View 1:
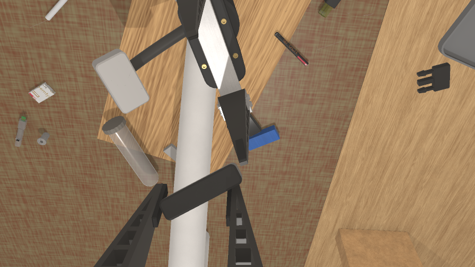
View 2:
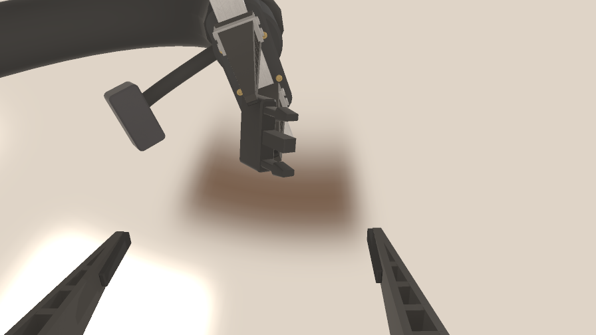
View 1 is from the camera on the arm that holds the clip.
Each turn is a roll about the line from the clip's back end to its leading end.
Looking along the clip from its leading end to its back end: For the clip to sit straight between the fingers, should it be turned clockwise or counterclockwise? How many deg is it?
27° counterclockwise
